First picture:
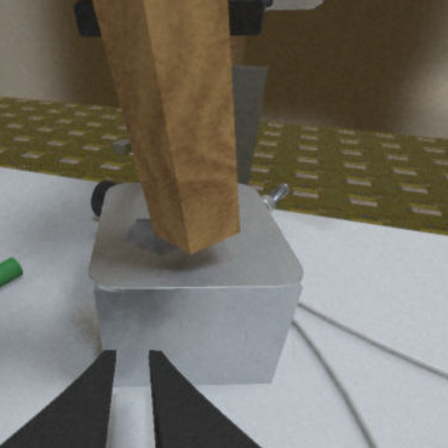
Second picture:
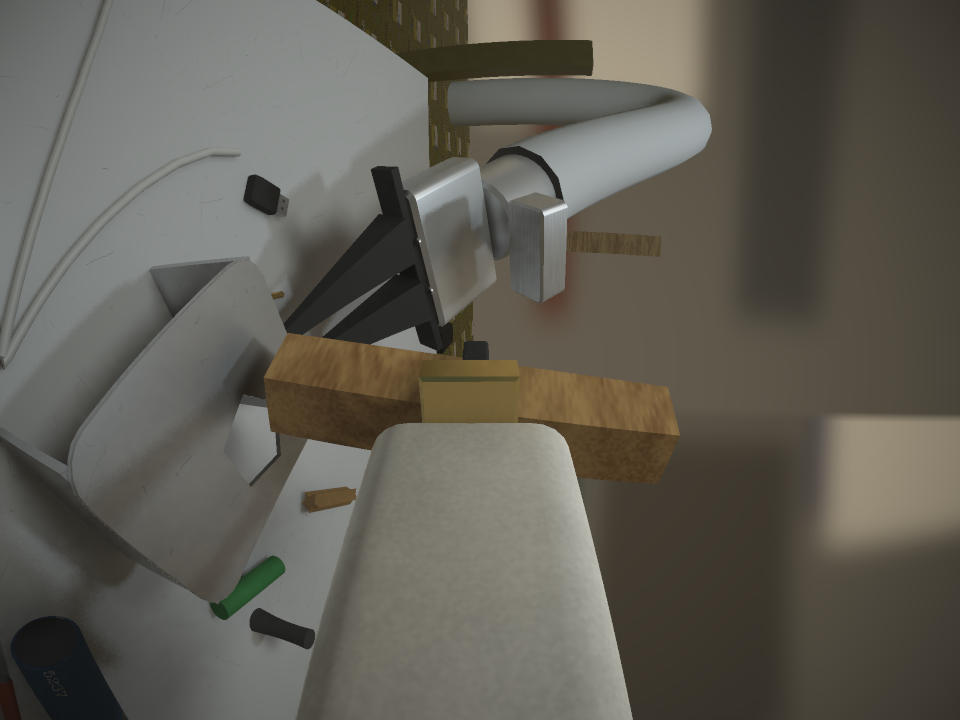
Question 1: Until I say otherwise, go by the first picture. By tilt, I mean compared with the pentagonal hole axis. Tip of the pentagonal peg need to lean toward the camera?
Yes

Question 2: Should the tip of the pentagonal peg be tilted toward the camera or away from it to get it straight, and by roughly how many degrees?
Toward the camera, 7°

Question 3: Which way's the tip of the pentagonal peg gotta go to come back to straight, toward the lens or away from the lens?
Toward

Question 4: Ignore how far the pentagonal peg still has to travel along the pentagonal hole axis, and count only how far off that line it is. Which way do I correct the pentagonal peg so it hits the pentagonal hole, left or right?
left

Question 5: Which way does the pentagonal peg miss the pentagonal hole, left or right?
right

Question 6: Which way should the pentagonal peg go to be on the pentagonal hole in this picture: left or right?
left

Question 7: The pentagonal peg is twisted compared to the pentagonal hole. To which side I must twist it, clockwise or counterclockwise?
Counterclockwise

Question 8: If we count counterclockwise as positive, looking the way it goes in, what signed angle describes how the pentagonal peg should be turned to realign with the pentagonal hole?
15°

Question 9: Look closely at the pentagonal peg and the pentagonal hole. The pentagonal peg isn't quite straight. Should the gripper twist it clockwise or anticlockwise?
anticlockwise

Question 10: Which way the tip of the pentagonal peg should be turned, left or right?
It should be turned to the left.

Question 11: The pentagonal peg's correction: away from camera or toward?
Away from the camera.
